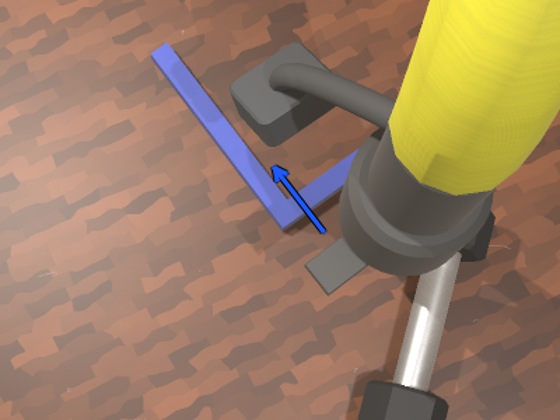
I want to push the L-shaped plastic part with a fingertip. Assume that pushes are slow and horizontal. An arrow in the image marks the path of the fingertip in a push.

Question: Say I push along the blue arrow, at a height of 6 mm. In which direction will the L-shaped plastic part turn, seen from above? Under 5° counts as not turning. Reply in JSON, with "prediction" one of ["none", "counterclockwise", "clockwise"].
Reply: {"prediction": "none"}
